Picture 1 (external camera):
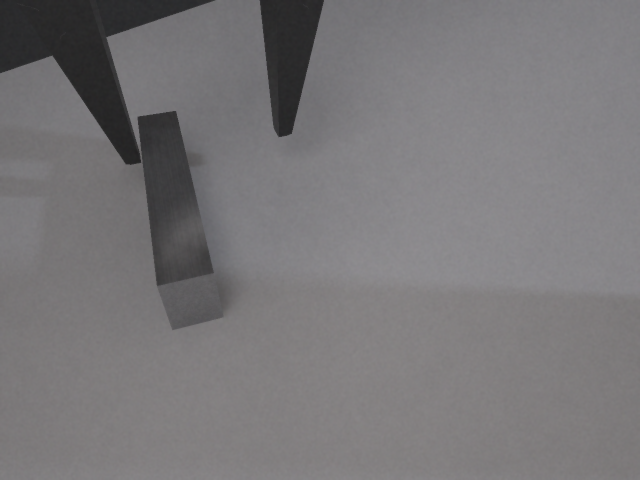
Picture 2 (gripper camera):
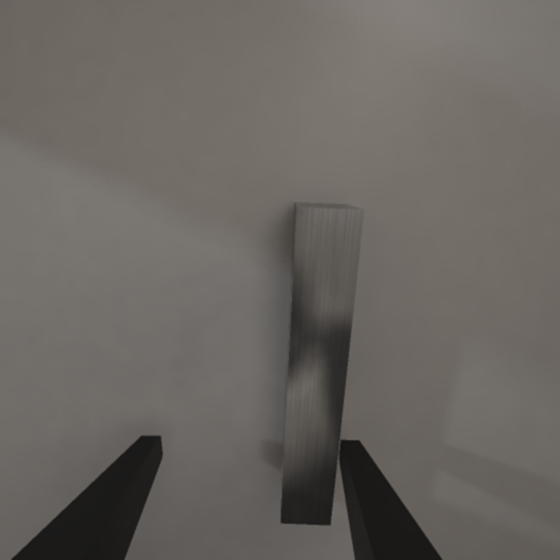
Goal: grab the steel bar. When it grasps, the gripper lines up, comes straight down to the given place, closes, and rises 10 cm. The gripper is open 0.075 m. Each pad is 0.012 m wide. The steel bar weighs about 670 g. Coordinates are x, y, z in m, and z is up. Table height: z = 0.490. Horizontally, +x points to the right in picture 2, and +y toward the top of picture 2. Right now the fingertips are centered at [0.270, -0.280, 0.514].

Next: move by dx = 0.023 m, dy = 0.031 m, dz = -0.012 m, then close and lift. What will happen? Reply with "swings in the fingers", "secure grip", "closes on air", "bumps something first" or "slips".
secure grip

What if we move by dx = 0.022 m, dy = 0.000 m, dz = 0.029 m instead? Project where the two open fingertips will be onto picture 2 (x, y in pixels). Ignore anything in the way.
[196, 510] and [418, 515]

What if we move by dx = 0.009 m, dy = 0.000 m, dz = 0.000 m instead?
[183, 445] and [361, 449]
